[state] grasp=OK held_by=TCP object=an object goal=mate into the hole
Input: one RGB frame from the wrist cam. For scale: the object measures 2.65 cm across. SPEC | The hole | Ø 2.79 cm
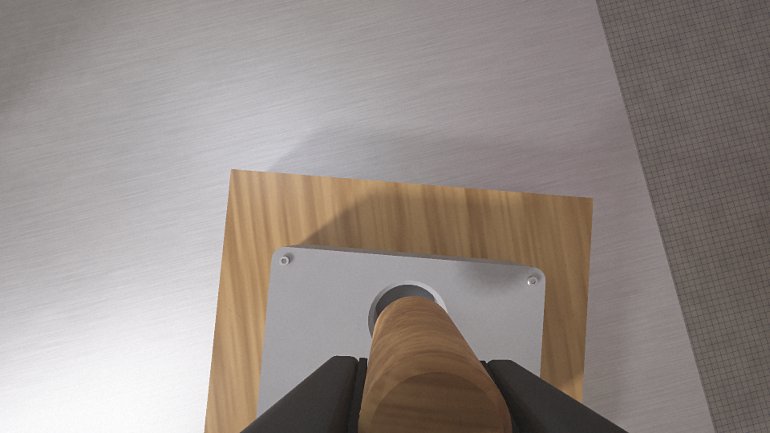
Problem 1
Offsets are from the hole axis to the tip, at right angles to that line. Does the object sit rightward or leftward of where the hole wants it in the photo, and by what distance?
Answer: Rightward, 0.8 mm

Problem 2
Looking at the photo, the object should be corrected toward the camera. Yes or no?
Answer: No

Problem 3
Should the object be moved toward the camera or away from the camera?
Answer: away from the camera

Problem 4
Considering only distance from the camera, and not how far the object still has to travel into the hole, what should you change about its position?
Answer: Move it farther from the camera
